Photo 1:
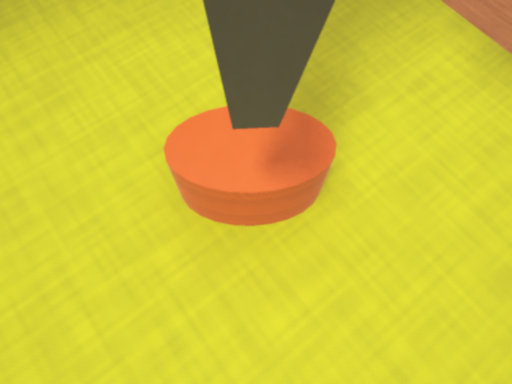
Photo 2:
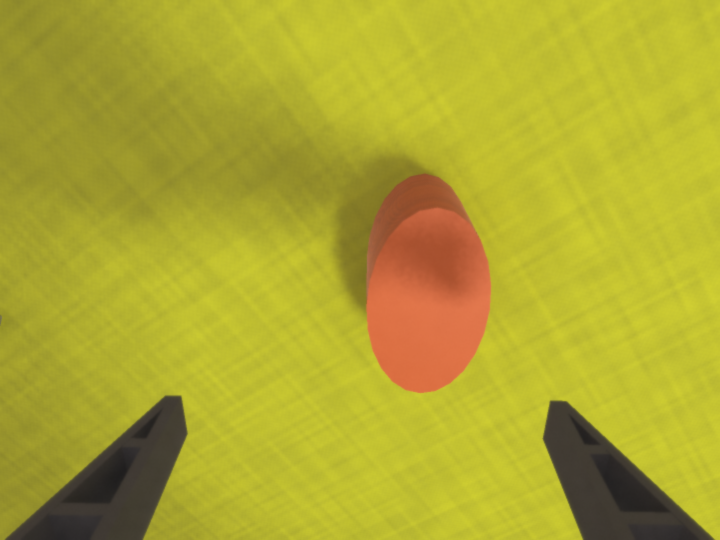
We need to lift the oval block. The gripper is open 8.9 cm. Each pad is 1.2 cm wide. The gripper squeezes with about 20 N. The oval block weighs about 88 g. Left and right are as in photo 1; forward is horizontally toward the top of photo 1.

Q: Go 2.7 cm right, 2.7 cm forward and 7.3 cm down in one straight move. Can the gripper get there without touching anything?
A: No
